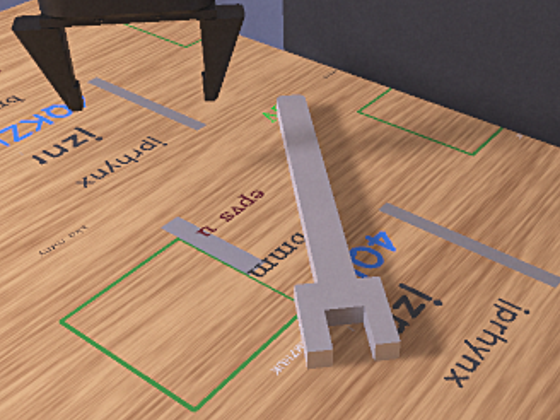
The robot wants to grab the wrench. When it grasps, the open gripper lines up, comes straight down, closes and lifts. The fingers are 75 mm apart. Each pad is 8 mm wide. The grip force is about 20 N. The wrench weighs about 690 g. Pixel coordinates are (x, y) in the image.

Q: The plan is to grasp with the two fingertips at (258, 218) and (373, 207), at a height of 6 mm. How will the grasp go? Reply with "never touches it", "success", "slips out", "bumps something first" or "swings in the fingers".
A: success
